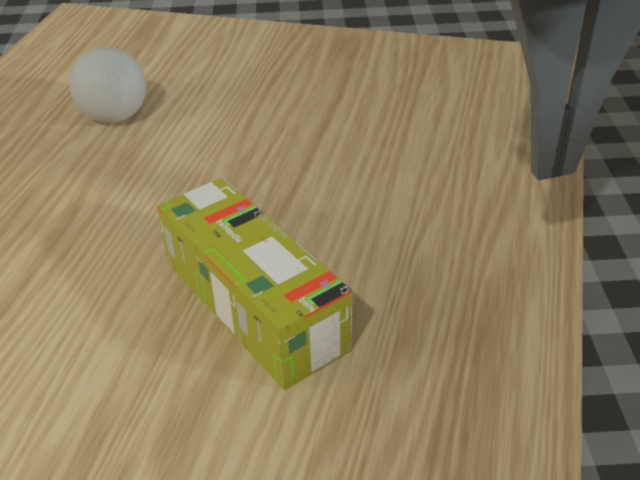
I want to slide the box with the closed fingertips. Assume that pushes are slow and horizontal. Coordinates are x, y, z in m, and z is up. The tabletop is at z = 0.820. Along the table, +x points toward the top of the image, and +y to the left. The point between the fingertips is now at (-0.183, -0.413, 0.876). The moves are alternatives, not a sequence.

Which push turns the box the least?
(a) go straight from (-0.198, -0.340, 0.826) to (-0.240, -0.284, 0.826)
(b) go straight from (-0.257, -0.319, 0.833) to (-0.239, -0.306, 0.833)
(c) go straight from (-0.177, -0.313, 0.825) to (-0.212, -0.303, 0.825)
(b)
